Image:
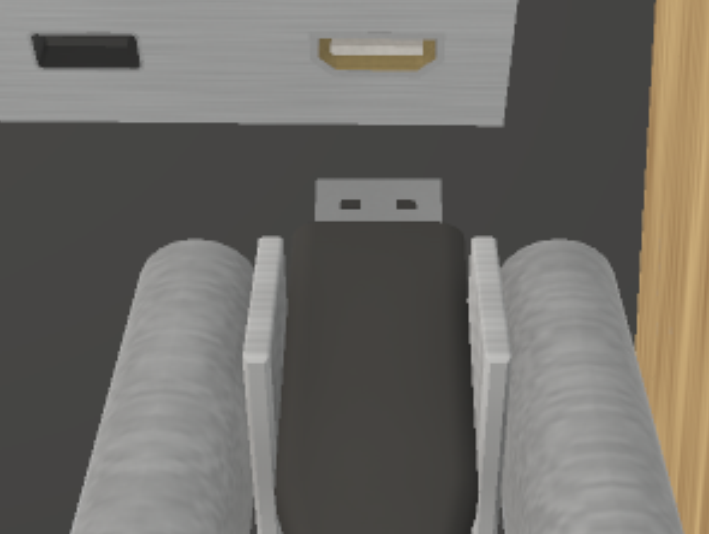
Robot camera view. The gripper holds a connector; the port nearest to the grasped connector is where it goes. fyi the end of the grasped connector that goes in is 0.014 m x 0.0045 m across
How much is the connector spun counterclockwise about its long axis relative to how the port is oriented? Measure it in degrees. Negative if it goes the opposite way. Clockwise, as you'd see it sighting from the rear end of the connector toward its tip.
1
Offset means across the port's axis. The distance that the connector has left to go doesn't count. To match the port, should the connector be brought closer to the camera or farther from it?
Closer
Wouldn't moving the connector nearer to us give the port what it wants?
Yes
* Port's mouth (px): (377,54)
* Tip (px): (378,192)
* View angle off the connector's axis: 44 degrees
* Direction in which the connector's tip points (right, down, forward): [0.01, -0.76, 0.65]
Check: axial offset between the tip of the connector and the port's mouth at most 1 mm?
No
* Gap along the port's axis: 18.2 mm
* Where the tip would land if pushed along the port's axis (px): (378,90)
